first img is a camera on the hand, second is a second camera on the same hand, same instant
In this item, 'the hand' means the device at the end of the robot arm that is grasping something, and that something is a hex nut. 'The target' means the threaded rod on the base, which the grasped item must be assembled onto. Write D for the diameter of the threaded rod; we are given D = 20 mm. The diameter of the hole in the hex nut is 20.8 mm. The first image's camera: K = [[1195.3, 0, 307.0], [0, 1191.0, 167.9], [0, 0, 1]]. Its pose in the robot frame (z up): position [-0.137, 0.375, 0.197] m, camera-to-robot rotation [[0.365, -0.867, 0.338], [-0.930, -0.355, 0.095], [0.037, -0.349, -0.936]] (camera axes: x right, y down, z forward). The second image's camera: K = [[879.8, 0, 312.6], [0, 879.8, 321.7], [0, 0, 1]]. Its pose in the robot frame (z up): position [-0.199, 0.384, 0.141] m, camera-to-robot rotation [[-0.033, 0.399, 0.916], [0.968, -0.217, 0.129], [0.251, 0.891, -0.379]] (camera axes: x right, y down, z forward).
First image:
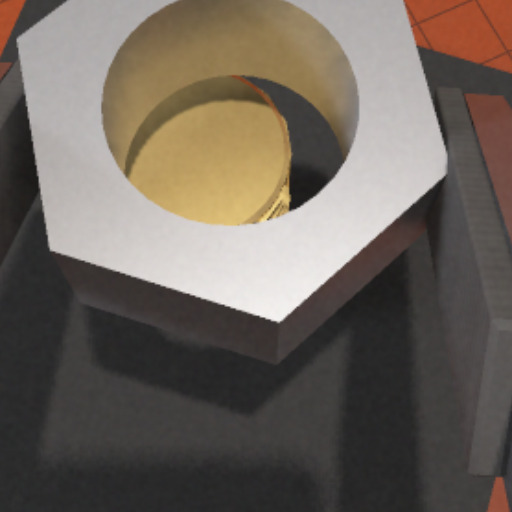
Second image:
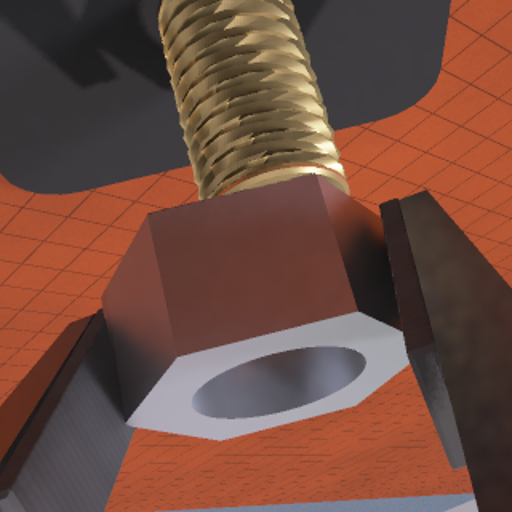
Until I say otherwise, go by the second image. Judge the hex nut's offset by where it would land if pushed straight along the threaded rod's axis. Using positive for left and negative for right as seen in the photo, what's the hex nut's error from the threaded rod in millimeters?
+5.5 mm

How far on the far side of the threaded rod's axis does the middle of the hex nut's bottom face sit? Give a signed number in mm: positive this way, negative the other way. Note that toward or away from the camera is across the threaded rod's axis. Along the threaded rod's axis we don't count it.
-3.9

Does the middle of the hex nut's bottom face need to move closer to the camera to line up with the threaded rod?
no
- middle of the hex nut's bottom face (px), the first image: (235,175)
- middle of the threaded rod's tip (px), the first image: (195,150)
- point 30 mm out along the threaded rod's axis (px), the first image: (175,10)
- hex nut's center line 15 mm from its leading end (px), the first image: (231,113)
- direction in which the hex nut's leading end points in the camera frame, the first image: [-0.04, 0.35, 0.94]
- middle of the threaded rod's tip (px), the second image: (280,213)
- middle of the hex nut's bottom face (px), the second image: (247,258)
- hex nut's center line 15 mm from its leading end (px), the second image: (275,369)
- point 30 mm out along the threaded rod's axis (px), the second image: (340,428)
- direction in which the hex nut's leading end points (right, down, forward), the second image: [-0.25, -0.89, 0.38]
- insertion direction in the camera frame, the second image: [-0.25, -0.89, 0.38]
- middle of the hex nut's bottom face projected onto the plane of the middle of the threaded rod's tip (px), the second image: (234,209)
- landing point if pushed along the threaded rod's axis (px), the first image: (236,200)
